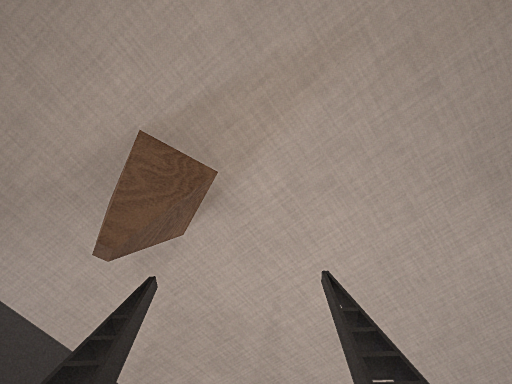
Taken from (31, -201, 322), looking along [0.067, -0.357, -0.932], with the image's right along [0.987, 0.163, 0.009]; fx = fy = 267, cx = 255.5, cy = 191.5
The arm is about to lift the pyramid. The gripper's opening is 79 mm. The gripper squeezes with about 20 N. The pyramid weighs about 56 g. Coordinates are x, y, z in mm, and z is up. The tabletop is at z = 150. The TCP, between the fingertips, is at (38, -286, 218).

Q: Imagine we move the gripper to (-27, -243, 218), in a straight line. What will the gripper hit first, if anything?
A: The pyramid
